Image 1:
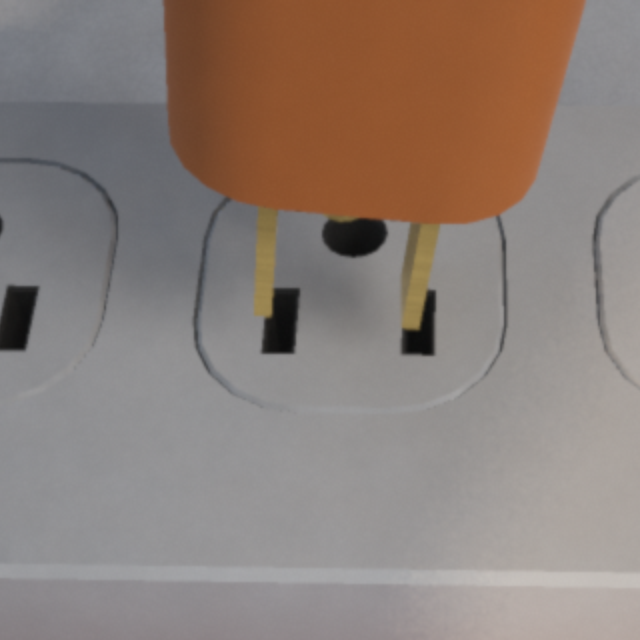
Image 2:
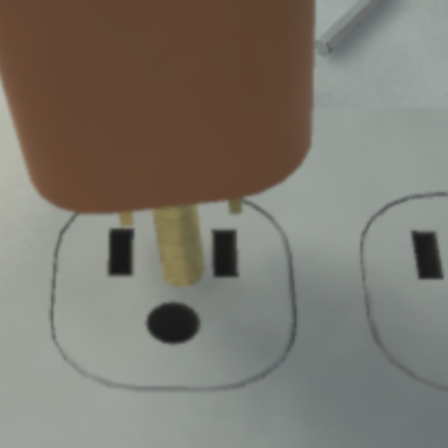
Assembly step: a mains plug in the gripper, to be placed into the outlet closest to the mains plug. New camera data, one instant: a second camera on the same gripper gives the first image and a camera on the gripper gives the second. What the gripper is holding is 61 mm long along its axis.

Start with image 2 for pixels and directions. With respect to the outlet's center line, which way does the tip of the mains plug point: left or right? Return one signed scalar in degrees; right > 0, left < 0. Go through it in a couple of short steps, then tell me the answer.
Tip at (182, 235)
20 mm back along its center line: (163, 90)
If it were straight, that would be at (191, 87)
The difference has a component of 28.0 px left
At about 10.16 px/mm, that's 28.0 / 10.16 = 2.8 mm
Its back end leans asin(2.8 / 20) = 8° that way, so its tip points right
Final answer: 8
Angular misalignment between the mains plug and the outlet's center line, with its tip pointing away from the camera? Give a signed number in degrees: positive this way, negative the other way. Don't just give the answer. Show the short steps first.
If it were straight, the mains plug would be seen about 44° from end-on
It's seen about 44° from end-on
Its back end leans 44 - 44 = 0°
Final answer: 0
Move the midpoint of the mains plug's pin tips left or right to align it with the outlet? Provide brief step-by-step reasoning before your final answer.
Tip at (182, 235), outlet at (173, 284)
Gap along the axis ≈ 5.7 mm
Pushed straight in, it lands at (179, 269)
Its miss has a component of 6.0 px right
Scale that way ≈ 8.31 px/mm
Offset = 6.0 / 8.31 = 0.7 mm
Final answer: left
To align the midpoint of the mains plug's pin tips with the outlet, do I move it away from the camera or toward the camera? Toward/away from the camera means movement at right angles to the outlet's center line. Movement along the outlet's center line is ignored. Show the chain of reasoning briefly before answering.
Image 2: tip at (182, 235), outlet at (173, 284)
Image 1: tip at (338, 254), outlet at (352, 279)
Let g be the gap along the axis, d the offset away from image 2's camera, and s the offset to the right in image 2
s ≈ 0.7 mm
In image 2 it looks 5.6 mm out along the axis: 0.67 g + 0.75 d = 5.6
In image 1 it looks 2.2 mm out along the axis: 0.68 g - 0.73 d + 0.1 s = 2.2
Solving: g = 5.7 mm, d = 2.4 mm
Final answer: toward
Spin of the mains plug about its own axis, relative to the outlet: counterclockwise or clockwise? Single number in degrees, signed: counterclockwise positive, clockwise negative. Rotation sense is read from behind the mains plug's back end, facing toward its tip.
1
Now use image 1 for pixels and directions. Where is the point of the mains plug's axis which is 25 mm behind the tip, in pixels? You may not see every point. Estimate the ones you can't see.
(367, 7)
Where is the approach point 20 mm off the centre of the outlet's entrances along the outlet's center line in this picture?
(340, 104)
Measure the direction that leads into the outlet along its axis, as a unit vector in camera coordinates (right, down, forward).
[0.01, 0.48, 0.88]
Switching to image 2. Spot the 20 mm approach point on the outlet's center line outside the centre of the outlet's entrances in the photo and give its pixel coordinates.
(180, 151)
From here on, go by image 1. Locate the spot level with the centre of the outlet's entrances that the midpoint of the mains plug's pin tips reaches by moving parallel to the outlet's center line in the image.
(342, 298)
